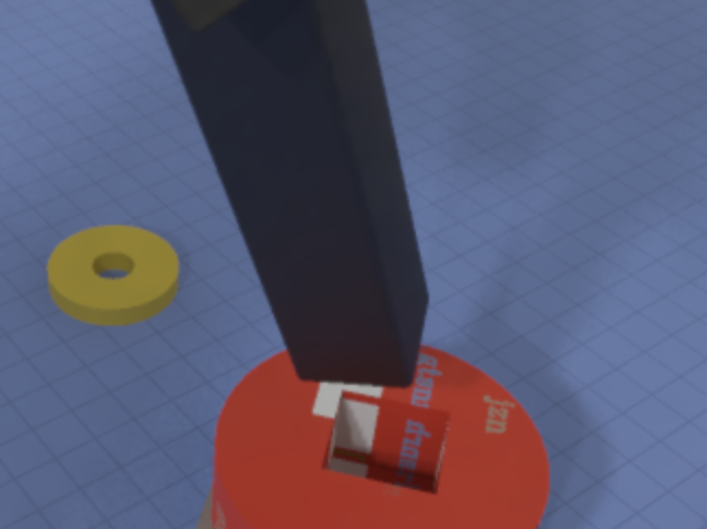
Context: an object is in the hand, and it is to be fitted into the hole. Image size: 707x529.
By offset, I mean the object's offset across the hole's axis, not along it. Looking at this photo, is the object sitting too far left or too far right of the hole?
It's sitting too far left.

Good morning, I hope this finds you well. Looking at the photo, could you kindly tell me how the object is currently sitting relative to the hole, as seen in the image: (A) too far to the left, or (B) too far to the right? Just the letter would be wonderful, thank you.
A

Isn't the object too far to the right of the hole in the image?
No

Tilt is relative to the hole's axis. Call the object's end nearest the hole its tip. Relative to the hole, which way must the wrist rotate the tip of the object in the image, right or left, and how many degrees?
Left, 14 degrees

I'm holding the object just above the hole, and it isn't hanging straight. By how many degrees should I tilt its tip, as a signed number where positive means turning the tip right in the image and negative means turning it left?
-14°

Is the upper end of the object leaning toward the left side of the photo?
Yes

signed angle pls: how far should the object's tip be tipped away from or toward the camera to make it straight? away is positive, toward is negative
-14°

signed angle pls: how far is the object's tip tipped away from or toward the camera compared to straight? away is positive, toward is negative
+14°

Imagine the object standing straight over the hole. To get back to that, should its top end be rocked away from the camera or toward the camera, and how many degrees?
Away from the camera, 14 degrees.
